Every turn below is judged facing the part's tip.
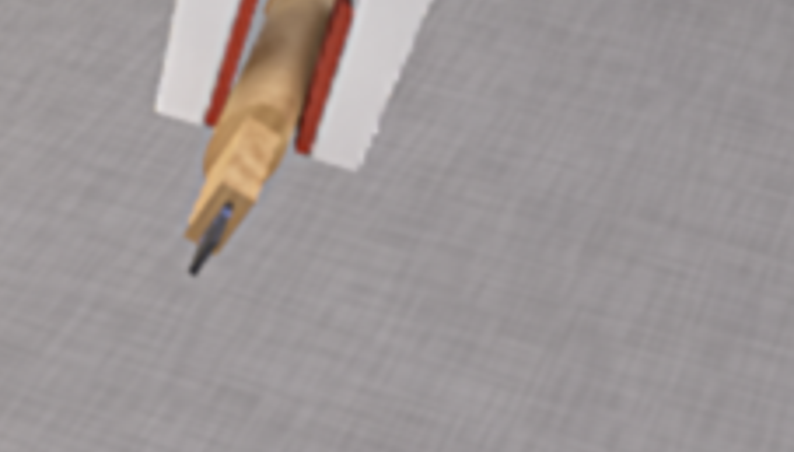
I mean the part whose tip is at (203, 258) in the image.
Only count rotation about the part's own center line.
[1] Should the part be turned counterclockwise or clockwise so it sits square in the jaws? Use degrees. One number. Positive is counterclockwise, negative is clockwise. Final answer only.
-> 15
